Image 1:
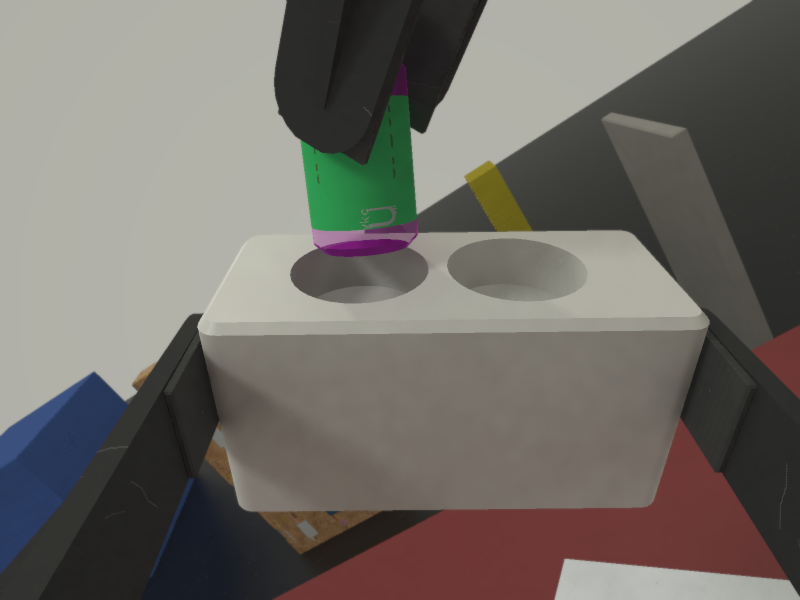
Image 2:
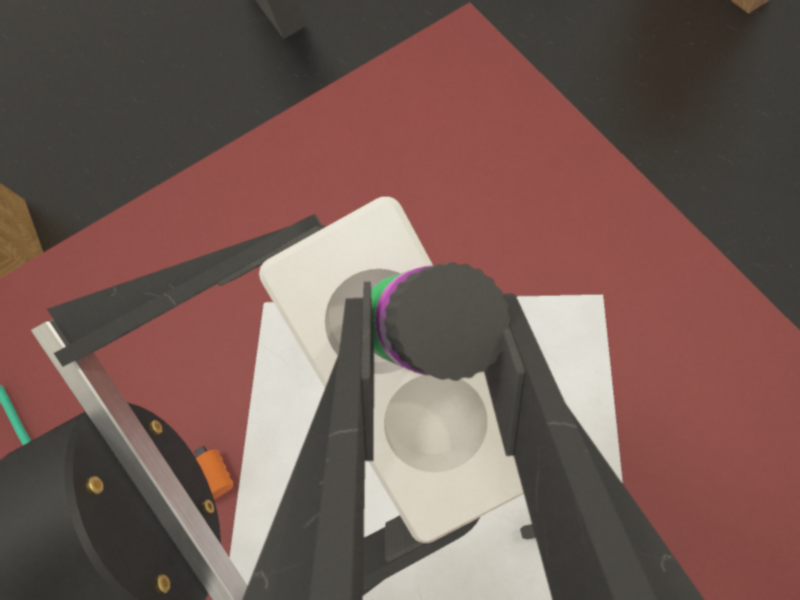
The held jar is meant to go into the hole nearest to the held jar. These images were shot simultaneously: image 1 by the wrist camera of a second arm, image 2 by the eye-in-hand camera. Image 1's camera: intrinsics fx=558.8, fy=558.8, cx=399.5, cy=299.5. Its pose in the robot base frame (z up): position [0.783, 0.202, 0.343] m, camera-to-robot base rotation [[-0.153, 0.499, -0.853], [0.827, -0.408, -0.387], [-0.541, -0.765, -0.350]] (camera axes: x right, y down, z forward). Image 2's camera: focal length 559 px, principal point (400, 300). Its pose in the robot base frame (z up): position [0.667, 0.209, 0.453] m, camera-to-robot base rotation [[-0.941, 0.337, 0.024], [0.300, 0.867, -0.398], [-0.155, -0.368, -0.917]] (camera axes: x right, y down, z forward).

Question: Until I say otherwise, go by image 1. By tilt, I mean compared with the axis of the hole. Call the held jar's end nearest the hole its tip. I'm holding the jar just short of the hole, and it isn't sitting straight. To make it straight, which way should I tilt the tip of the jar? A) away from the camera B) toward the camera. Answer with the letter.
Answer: A
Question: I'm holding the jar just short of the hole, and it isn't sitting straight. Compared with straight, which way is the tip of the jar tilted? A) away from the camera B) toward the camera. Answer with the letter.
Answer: B
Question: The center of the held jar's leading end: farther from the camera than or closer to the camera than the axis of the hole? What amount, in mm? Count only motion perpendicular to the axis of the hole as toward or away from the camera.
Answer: farther, 5.2 mm
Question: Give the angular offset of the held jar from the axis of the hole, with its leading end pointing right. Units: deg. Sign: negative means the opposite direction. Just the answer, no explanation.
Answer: 3
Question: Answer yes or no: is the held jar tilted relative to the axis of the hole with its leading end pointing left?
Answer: no
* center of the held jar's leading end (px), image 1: (366, 247)
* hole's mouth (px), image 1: (359, 268)
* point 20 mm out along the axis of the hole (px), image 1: (354, 177)
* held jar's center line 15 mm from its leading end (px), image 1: (360, 177)
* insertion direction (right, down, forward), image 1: [0.01, 0.86, 0.50]
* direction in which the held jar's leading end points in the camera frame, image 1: [0.08, 0.96, 0.28]
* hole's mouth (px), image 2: (378, 322)
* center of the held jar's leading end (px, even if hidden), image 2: (398, 318)
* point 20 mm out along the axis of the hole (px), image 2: (378, 338)
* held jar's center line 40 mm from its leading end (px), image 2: (439, 320)
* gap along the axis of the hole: 2.5 mm
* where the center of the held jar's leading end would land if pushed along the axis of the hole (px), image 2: (398, 317)
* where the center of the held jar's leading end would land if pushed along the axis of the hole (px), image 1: (367, 257)
